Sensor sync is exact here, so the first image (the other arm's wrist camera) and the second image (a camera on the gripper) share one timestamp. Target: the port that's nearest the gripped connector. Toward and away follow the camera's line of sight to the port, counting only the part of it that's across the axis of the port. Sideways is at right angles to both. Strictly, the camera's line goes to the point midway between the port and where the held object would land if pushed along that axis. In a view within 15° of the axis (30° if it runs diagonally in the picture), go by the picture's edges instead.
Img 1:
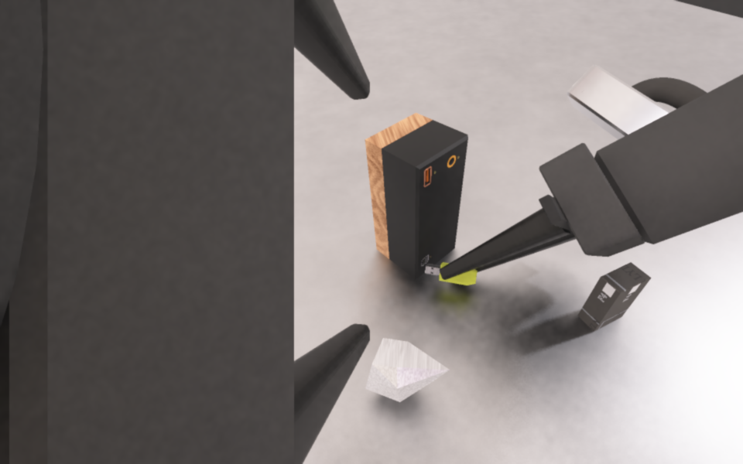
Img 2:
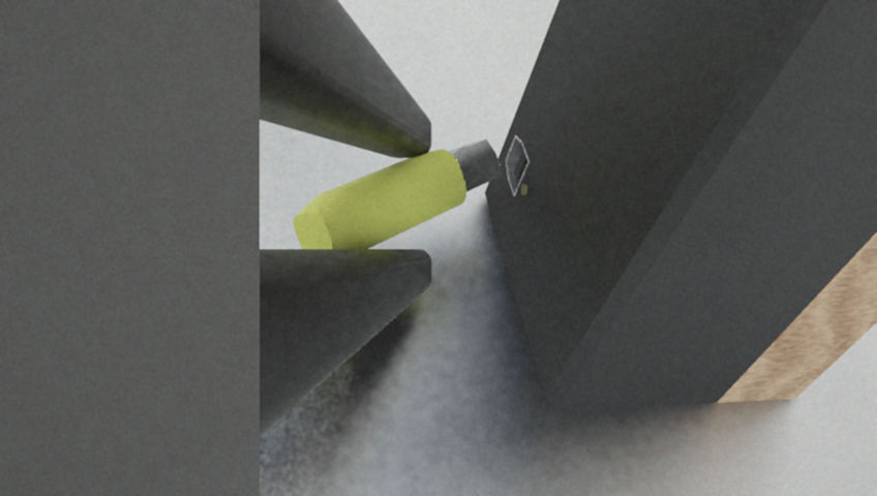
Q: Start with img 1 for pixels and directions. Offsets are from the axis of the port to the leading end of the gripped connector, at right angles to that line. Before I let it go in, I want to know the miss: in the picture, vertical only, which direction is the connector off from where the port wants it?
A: Down
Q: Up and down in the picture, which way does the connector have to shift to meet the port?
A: Up
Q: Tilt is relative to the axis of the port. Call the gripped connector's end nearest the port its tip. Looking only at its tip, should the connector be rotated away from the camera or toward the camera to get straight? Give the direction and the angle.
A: Away from the camera, 16°
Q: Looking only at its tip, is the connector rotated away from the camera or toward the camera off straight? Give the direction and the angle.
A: Toward the camera, 16°
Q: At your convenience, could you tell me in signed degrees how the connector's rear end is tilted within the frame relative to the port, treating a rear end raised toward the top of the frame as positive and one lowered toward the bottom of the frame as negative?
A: +27°
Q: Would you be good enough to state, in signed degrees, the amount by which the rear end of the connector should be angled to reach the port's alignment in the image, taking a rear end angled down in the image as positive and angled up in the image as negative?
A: +27°
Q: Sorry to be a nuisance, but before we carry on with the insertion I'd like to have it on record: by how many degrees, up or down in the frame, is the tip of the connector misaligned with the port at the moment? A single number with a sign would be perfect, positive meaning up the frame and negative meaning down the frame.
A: -27°
